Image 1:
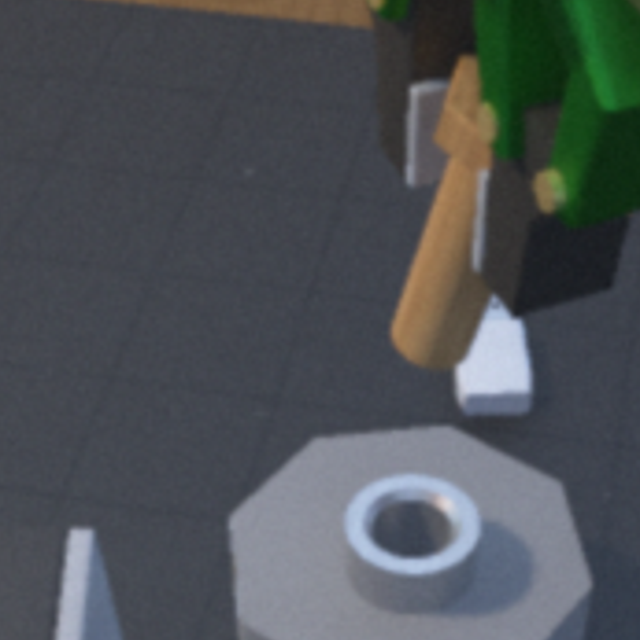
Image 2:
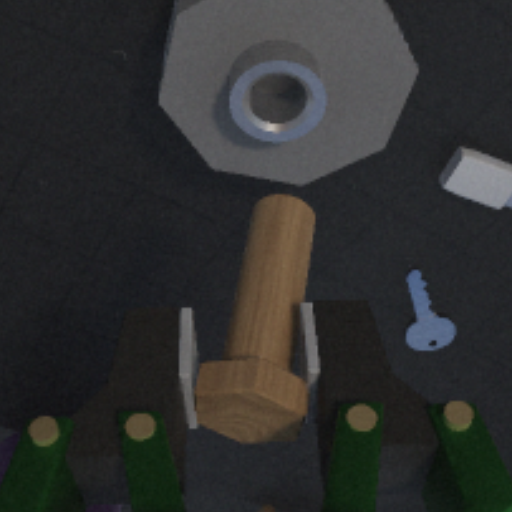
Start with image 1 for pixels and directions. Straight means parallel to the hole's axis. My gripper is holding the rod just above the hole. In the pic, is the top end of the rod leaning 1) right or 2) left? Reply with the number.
1

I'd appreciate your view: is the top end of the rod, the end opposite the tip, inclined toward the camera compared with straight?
Yes

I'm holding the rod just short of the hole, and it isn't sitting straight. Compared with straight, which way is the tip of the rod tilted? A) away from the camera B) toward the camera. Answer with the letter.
A

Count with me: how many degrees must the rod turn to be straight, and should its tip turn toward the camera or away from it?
6 degrees, toward the camera.

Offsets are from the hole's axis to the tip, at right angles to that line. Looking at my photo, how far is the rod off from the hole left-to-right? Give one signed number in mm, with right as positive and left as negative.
+1.3 mm

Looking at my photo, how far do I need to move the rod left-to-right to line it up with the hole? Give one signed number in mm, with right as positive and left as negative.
-1.3 mm
